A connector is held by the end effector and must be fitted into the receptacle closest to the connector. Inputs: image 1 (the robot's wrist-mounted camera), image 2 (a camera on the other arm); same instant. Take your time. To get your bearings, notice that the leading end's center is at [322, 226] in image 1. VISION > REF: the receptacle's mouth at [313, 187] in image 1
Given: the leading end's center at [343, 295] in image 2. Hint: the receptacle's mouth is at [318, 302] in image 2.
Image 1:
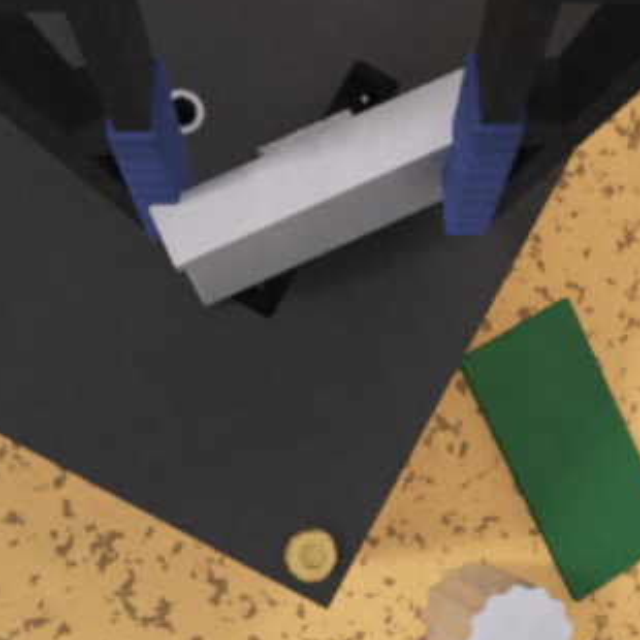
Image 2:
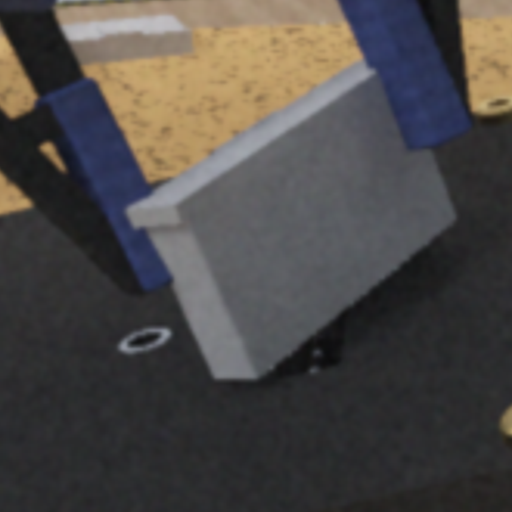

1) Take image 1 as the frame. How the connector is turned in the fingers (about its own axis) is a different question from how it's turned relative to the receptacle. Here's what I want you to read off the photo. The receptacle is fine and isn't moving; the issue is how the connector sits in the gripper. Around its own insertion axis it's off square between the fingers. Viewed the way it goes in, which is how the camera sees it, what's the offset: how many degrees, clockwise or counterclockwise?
24 degrees counterclockwise

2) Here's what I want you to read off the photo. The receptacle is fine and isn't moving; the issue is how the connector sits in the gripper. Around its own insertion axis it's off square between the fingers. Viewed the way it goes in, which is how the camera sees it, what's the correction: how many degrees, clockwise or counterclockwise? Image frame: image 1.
24 degrees clockwise

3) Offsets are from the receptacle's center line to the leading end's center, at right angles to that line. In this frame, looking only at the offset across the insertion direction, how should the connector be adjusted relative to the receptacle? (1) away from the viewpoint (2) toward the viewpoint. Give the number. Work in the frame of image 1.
1

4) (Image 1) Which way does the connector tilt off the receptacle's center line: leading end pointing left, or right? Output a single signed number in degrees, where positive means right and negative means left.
6

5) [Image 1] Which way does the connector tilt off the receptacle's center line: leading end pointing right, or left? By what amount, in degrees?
6 degrees right

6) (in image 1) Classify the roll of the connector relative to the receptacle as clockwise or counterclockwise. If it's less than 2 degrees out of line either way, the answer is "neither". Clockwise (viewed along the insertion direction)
Clockwise

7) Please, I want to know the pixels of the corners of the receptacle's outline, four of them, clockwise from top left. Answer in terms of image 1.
[356, 57], [402, 83], [270, 320], [223, 294]

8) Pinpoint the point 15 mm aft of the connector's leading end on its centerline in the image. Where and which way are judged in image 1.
[322, 183]

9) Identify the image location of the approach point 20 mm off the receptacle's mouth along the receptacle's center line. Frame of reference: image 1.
[327, 134]

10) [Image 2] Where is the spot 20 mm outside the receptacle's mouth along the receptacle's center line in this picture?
[269, 135]

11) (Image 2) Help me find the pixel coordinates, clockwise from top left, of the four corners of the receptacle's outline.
[299, 250], [355, 237], [341, 365], [274, 379]

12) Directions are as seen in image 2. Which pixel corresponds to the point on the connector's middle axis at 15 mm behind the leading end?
[291, 172]

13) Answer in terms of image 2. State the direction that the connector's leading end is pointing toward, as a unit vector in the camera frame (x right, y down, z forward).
[0.30, 0.86, 0.42]

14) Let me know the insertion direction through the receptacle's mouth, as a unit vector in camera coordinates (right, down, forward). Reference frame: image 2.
[0.19, 0.88, 0.44]

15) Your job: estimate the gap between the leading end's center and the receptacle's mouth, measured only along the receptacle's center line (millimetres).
1.9

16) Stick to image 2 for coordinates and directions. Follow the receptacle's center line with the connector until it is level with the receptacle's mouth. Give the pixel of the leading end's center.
[348, 311]

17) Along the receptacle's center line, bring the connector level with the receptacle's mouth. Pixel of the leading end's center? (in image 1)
[321, 230]

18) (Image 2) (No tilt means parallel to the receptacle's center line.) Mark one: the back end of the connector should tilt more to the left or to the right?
right
